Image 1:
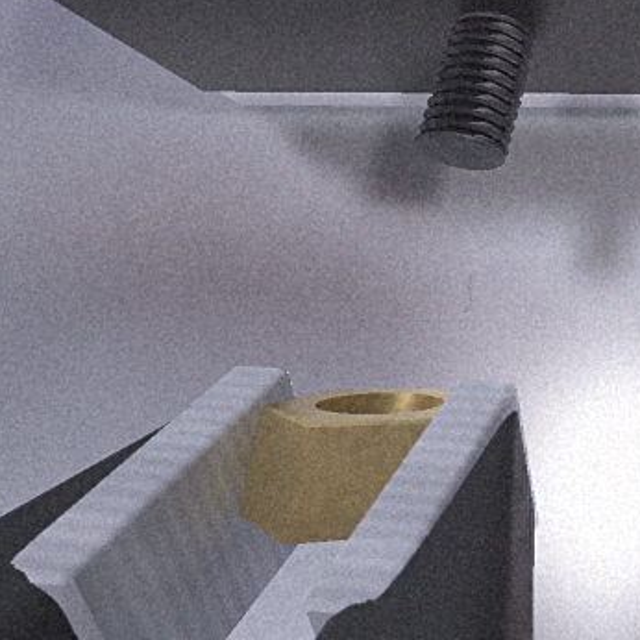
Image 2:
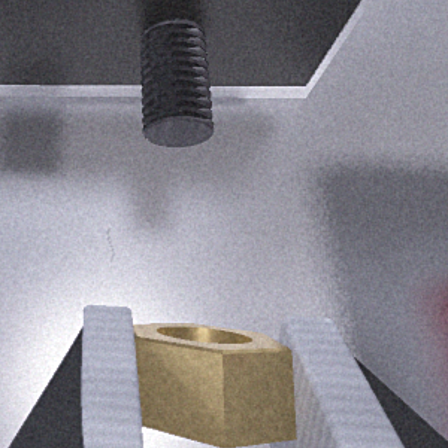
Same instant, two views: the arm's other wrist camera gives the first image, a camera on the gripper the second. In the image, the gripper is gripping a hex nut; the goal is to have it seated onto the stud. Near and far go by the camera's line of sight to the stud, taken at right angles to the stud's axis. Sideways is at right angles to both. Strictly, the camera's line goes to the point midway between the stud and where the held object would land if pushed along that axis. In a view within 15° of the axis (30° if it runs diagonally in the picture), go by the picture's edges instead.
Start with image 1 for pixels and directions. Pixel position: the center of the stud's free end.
(460, 154)
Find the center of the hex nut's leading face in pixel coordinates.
(381, 402)
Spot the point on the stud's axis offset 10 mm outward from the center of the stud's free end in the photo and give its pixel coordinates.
(434, 241)
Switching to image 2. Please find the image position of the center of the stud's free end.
(178, 134)
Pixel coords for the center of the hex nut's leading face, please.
(203, 334)
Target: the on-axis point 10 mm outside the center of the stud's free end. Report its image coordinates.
(182, 204)
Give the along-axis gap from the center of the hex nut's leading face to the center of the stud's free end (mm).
25.9 mm
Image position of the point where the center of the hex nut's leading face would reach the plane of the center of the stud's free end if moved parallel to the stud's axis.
(188, 127)
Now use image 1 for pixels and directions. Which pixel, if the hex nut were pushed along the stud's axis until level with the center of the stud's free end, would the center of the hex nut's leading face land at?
(458, 145)
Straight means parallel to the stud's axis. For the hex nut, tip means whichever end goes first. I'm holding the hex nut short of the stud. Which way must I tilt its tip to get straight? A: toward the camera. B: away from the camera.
B
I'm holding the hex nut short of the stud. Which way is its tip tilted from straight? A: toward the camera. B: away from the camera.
A
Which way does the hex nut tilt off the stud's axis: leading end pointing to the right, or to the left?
left
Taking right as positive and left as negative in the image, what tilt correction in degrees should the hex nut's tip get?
7°
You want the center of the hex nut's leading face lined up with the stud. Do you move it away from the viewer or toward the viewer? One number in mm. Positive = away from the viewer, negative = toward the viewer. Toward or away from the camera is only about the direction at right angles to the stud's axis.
2.7
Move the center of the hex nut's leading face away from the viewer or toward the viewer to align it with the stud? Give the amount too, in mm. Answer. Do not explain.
away, 2.7 mm
